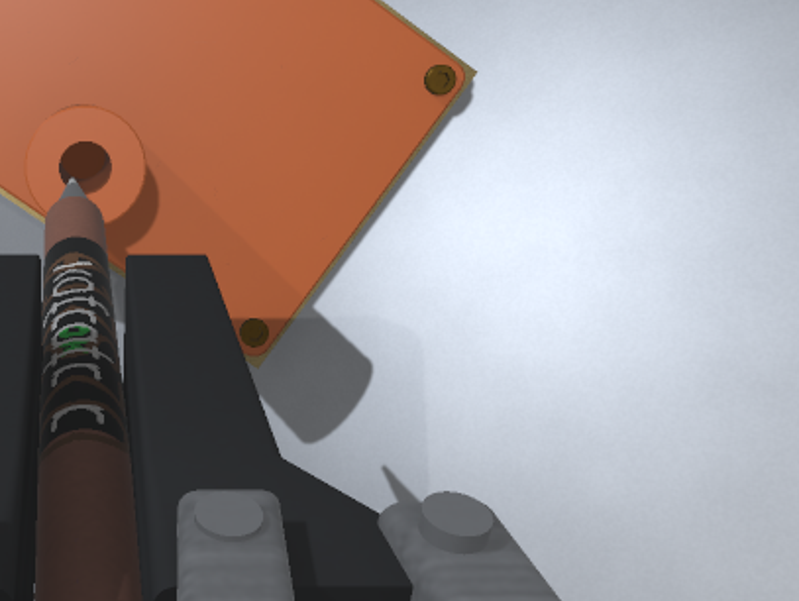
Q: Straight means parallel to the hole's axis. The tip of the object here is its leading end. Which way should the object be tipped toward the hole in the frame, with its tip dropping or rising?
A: dropping
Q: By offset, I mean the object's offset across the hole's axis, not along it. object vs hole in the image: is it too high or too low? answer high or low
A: low
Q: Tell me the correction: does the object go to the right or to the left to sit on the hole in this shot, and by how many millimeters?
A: To the right, 2 millimeters
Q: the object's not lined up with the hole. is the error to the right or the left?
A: to the left
